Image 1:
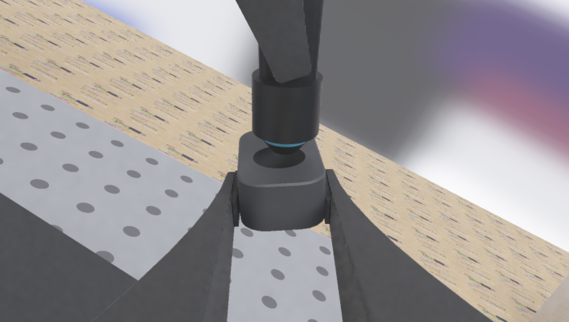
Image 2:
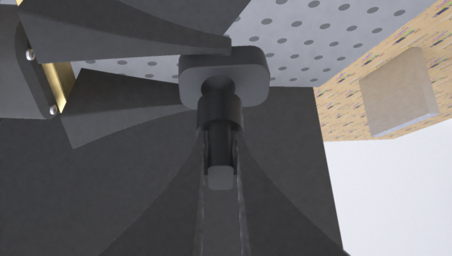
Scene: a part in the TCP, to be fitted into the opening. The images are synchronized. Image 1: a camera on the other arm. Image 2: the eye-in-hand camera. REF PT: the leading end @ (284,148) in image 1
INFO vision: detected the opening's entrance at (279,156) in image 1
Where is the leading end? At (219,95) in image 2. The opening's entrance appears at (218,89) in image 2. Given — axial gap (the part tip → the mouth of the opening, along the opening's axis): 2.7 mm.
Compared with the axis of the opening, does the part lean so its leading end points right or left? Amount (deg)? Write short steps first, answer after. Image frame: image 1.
Leading end at (284,148)
20 mm back along its center line: (286,90)
If it were straight, that would be at (282,89)
The difference has a component of 3.8 px right
At about 3.27 px/mm, that's 3.8 / 3.27 = 1.2 mm
Its rear end leans asin(1.2 / 20) = 3° that way, so its leading end points left
Answer: Left, 3 degrees
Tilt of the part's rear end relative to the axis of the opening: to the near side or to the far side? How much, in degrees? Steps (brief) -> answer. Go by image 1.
If it were straight, the part would be seen about 66° from end-on
It's seen about 62° from end-on
Its rear end leans 66 - 62 = 4° to the near side, so its leading end points to the far side
Answer: Near side, 4 degrees
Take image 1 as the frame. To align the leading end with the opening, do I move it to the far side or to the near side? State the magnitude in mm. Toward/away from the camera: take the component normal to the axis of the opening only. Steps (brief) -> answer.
Image 1: leading end at (284,148), opening at (279,156)
Image 2: leading end at (219,95), opening at (218,89)
Let g be the gap along the axis, d the offset away from image 1's camera, and s the offset to the right in image 1
s ≈ 1.9 mm
In image 1 it looks 2.6 mm out along the axis: 0.9 g + 0.43 d = 2.6
In image 2 it looks 0.3 mm across the axis (right is positive): 0.99 d - 0.13 s = 0.3
Solving: g = 2.6 mm, d = 0.6 mm
Answer: Near side, 0.6 mm
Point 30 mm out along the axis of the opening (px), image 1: (276,65)
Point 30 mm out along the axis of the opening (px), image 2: (223,134)
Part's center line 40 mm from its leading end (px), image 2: (220,162)
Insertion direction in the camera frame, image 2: [-0.09, -0.73, 0.68]
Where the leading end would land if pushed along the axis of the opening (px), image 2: (219,91)
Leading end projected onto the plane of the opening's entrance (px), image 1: (284,155)
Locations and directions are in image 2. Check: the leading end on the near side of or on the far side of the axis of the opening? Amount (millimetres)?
Far side, 1.9 mm
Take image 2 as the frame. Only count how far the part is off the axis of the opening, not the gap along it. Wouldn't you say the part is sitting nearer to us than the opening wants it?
No
